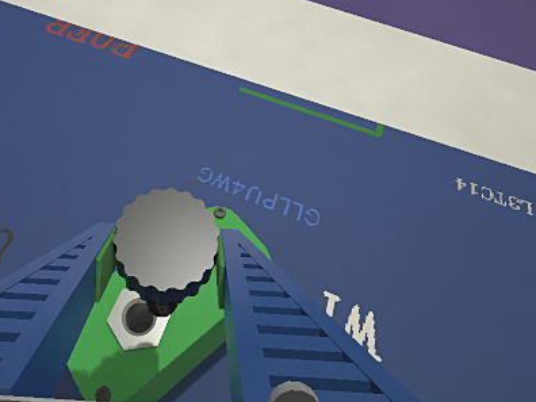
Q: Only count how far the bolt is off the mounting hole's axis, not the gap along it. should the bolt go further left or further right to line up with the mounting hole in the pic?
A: further left

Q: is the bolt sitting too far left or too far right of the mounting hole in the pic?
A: too far right

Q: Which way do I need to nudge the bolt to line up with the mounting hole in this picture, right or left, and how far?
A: Left, 7.8 mm

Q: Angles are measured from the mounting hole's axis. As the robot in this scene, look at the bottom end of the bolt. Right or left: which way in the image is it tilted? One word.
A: left

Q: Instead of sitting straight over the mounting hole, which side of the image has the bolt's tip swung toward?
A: Left

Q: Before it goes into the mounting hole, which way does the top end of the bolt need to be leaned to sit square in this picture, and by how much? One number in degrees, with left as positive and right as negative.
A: 3°

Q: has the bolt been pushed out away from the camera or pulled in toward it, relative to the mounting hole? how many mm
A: pulled in toward the camera, 6.5 mm

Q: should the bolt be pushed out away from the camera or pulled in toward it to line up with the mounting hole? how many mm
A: pushed out away from the camera, 6.5 mm
